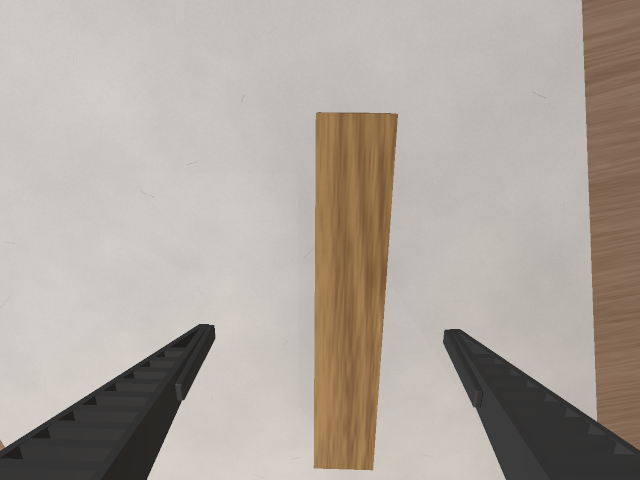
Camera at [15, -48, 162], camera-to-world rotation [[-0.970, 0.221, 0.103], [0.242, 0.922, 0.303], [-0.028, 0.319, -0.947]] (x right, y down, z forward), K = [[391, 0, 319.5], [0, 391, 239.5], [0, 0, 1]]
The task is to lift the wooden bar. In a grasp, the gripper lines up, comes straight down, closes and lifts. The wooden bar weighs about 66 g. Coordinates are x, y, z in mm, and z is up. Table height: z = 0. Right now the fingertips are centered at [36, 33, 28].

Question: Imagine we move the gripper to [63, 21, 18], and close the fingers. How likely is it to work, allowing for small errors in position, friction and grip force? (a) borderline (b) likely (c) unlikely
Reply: c

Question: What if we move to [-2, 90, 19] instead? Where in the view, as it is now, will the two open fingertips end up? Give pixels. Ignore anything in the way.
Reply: [340, 410] and [542, 415]

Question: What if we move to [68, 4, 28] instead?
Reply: [113, 283] and [347, 287]

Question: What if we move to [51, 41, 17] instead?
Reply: [194, 338] and [402, 342]
